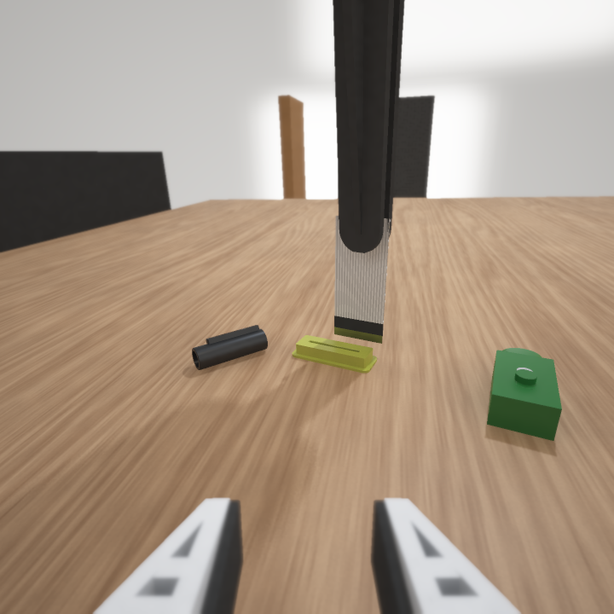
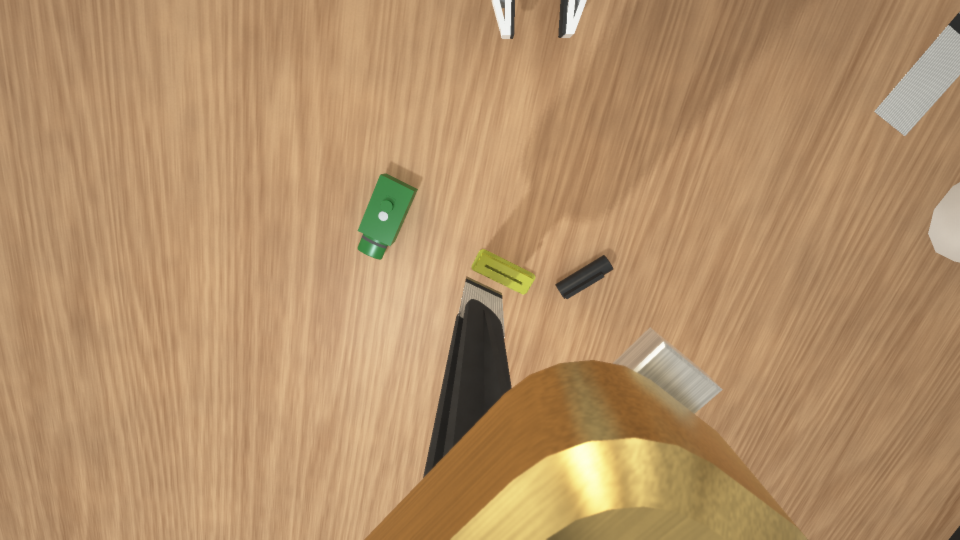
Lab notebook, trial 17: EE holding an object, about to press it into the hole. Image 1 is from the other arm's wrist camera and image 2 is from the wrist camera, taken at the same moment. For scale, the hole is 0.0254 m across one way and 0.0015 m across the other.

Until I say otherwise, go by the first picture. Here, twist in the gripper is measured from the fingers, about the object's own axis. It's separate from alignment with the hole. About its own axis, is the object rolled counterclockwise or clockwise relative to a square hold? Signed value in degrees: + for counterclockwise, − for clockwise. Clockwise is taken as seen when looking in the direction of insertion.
13
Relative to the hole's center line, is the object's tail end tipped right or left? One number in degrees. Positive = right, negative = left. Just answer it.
1
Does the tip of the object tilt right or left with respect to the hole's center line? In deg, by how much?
Left, 1°
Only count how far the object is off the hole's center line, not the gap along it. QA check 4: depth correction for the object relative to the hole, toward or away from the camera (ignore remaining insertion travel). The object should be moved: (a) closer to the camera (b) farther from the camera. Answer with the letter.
a
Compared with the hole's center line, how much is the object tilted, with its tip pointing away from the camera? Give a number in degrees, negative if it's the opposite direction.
0
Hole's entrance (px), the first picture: (333, 346)
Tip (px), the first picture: (357, 338)
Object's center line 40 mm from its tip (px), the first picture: (360, 257)
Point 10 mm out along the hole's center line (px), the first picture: (333, 326)
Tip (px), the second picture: (484, 284)
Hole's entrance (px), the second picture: (503, 274)
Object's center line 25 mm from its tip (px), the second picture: (483, 300)
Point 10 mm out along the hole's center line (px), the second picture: (504, 280)
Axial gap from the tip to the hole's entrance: 0.3 mm
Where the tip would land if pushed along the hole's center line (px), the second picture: (484, 284)
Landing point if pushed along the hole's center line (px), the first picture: (357, 339)
